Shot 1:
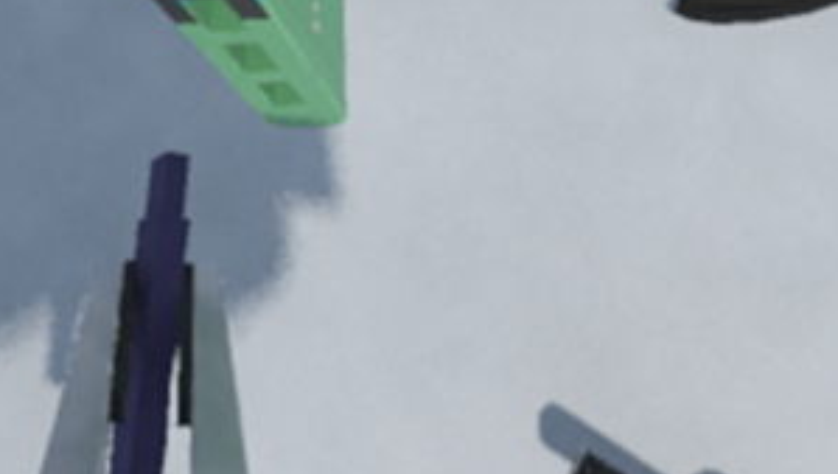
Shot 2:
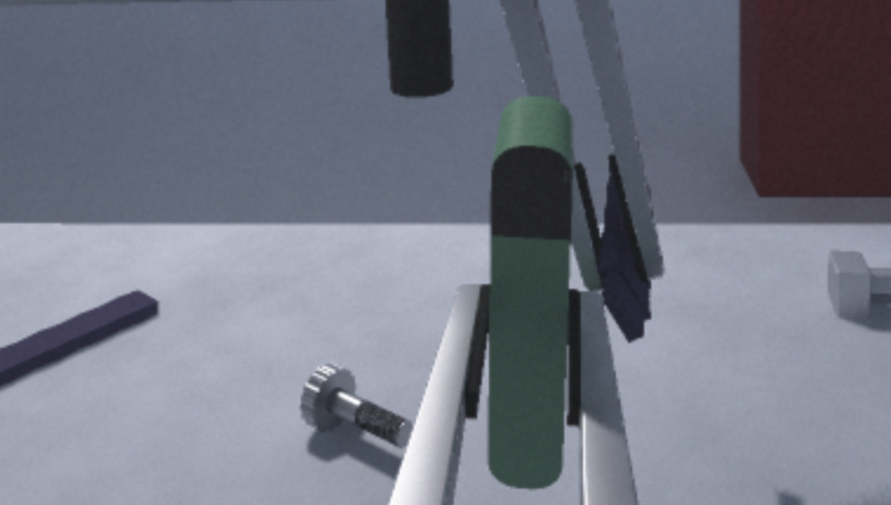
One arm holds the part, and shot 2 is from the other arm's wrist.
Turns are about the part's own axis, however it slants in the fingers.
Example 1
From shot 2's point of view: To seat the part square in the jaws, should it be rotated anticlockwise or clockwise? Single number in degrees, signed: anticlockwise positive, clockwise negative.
-14
